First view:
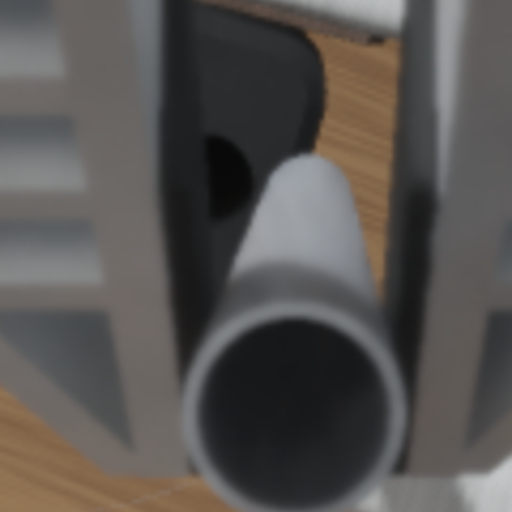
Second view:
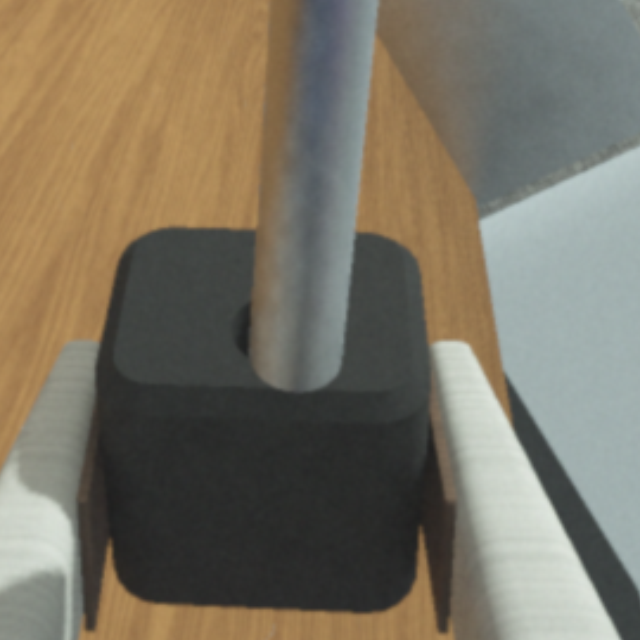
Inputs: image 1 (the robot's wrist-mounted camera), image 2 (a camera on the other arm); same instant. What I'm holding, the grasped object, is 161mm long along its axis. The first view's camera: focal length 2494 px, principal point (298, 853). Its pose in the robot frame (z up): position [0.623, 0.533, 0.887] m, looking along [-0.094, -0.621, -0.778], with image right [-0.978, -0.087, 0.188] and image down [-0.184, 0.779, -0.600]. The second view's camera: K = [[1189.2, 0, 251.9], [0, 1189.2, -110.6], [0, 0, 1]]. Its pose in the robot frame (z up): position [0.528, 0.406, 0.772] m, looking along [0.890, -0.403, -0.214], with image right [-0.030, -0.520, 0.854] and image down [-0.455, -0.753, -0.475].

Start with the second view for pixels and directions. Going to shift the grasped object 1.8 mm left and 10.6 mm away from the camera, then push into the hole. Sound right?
Not yet. Swing the grasped object's tail end 3° left, pivoting on its leading end. Then make that move, and guide it straight in.
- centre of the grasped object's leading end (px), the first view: (308, 200)
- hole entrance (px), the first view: (205, 182)
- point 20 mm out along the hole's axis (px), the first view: (198, 205)
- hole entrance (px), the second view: (277, 329)
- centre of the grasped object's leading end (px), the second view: (295, 354)
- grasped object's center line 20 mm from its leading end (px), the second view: (308, 189)
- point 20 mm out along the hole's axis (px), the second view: (276, 181)
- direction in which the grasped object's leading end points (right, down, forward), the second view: [-0.04, 0.91, 0.42]
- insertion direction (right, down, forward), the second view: [0.01, 0.90, 0.43]
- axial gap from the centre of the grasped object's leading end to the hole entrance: 7.6 mm
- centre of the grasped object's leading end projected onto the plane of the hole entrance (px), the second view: (295, 410)
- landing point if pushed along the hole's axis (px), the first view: (308, 192)

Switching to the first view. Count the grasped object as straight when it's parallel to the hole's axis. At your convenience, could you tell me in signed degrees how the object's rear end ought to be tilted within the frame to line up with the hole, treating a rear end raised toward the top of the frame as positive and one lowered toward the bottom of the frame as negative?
-3°

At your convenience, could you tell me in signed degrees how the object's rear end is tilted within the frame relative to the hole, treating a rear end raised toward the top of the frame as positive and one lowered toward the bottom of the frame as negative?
+3°
